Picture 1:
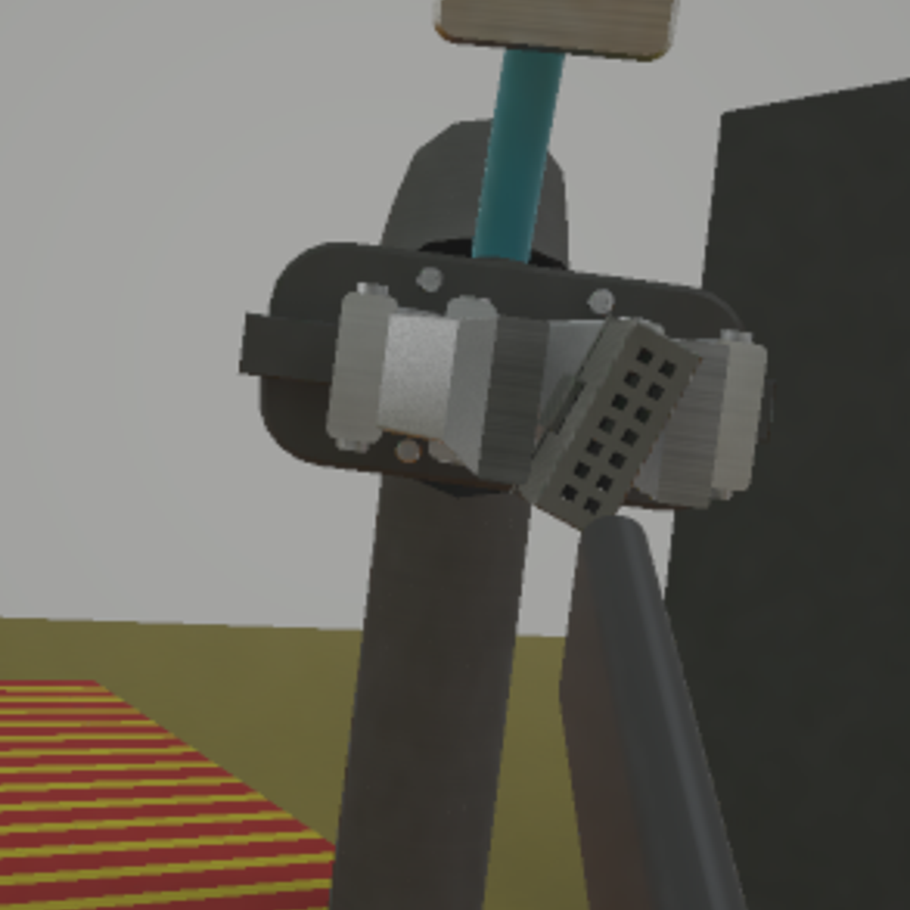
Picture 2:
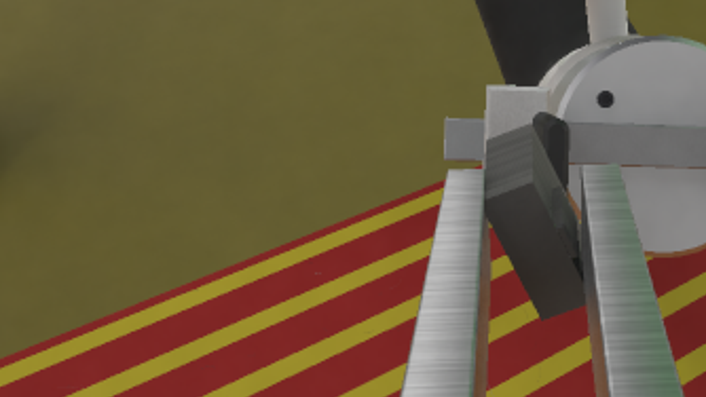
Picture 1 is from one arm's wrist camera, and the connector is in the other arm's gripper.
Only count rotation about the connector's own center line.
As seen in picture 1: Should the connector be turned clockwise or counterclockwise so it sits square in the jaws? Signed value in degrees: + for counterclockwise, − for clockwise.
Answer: +21.4

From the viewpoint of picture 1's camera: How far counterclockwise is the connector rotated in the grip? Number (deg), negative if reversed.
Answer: -21.4

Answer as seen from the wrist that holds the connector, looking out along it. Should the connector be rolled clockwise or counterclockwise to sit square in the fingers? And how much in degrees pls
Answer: clockwise, 21.4°
